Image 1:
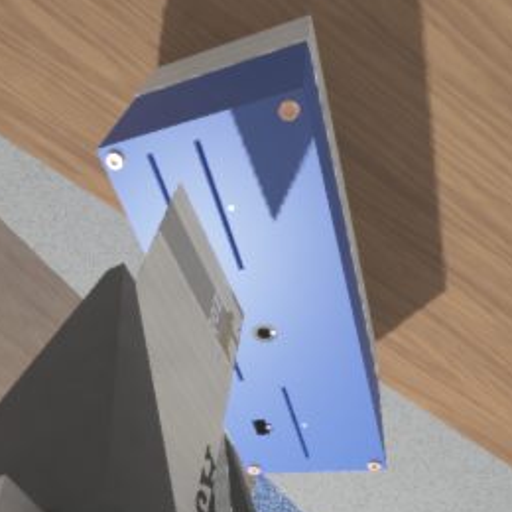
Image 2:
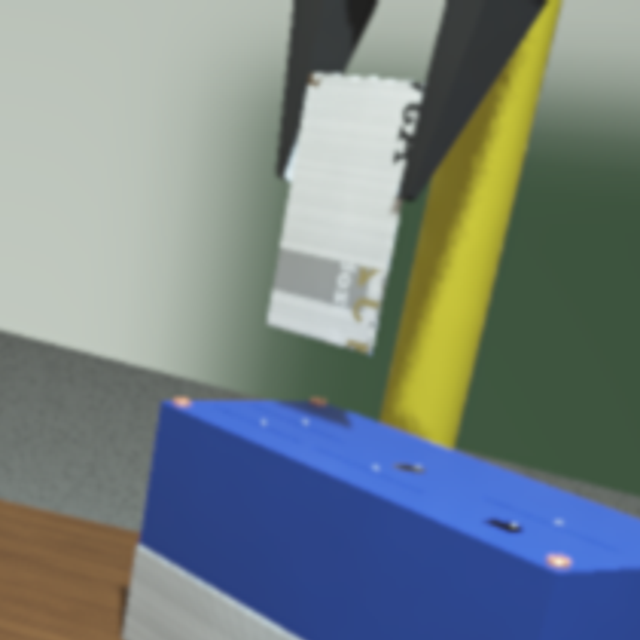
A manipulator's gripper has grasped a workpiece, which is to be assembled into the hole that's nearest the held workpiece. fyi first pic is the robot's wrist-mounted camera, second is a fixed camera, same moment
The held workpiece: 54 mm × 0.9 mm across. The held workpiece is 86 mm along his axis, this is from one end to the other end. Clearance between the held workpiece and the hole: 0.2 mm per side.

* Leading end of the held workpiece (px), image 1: (214, 253)
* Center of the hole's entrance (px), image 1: (220, 209)
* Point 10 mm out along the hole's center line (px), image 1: (216, 223)
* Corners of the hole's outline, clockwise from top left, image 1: (196, 144), (199, 143), (242, 266), (239, 267)
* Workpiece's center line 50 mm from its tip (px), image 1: (182, 361)
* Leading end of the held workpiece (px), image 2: (316, 338)
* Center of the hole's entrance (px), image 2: (295, 422)
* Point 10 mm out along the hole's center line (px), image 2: (300, 395)
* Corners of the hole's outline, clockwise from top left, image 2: (252, 406), (255, 406), (342, 440), (339, 440)
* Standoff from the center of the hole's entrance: 30.5 mm
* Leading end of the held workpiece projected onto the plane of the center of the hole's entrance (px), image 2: (300, 422)
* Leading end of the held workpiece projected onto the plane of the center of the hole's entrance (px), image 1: (227, 207)

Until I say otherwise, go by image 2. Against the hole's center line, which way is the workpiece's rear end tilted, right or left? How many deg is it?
0°

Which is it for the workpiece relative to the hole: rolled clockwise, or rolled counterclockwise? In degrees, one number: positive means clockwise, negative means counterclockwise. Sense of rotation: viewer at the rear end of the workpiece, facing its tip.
-4

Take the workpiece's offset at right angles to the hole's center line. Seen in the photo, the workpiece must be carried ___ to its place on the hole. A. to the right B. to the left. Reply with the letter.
B

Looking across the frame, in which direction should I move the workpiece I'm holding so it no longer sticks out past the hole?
To the left.

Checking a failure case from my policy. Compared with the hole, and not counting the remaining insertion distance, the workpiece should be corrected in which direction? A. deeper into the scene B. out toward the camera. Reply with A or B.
B

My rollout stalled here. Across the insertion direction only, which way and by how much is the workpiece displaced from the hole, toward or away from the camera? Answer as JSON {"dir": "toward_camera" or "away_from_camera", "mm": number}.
{"dir": "away_from_camera", "mm": 1.8}

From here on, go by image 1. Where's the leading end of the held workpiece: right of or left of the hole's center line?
Right

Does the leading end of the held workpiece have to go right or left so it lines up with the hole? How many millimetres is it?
Left, 2.0 mm

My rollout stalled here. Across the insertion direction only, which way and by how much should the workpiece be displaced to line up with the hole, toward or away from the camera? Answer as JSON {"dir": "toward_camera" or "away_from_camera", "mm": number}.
{"dir": "away_from_camera", "mm": 1.5}
